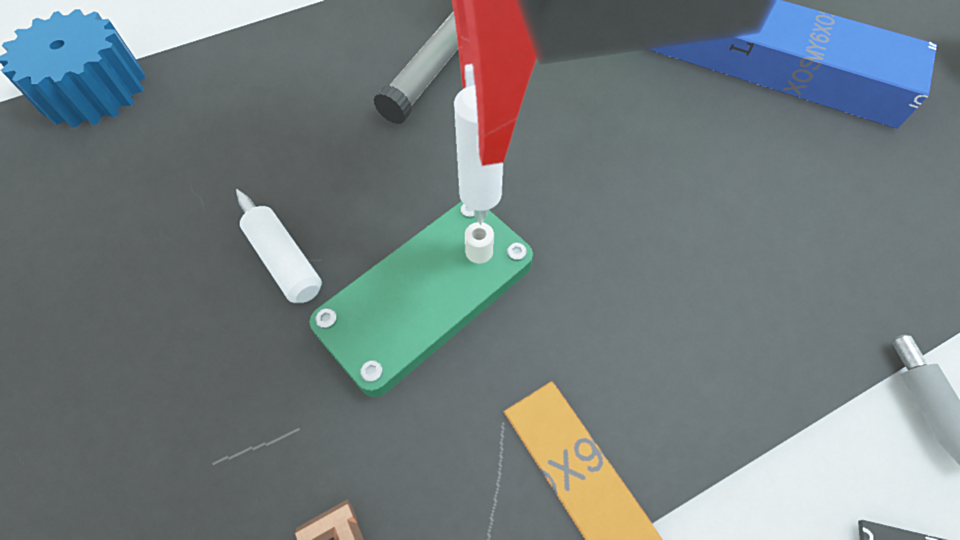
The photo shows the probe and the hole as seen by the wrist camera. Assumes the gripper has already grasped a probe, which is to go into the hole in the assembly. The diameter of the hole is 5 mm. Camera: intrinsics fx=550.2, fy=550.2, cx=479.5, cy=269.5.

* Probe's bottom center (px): (480, 224)
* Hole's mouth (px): (479, 233)
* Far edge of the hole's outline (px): (479, 227)
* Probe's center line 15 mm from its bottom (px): (480, 196)
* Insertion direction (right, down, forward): [0.00, 0.48, 0.88]
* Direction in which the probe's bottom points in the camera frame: [0.00, 0.48, 0.88]
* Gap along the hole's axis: 3.7 mm
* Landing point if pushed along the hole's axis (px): (480, 230)
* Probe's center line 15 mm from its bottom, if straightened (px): (480, 196)
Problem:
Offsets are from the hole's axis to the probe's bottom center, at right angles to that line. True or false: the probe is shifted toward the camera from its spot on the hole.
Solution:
False
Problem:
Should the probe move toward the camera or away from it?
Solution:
toward
